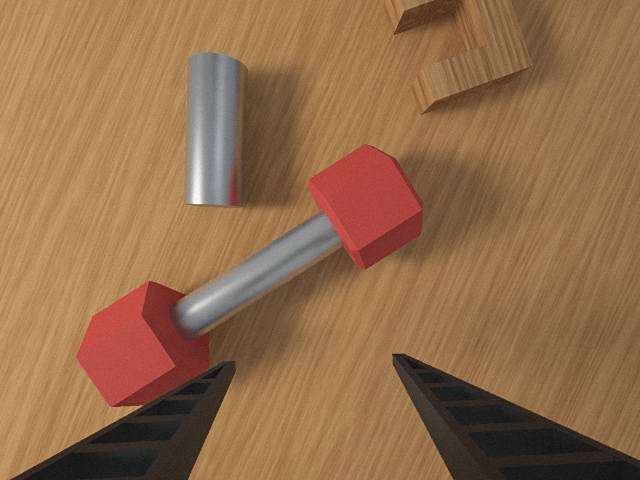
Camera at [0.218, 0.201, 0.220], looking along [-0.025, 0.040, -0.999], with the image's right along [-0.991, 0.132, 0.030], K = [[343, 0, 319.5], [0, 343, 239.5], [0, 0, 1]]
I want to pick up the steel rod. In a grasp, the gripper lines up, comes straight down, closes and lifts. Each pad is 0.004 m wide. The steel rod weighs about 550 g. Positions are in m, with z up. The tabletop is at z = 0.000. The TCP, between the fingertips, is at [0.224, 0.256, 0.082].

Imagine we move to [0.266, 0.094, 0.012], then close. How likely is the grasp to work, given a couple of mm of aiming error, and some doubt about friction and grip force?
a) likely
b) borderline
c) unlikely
c

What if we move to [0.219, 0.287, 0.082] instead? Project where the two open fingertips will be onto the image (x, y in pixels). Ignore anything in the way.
[257, 438] and [412, 430]

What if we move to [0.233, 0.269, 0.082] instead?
[216, 401] and [372, 394]

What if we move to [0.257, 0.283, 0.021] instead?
[207, 377] and [316, 372]

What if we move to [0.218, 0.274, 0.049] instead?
[267, 374] and [393, 368]

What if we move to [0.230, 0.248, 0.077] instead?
[221, 344] and [373, 337]

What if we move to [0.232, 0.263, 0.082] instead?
[216, 387] and [373, 379]

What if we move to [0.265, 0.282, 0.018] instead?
[195, 375] and [303, 370]

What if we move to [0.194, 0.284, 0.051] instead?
[316, 387] and [442, 381]
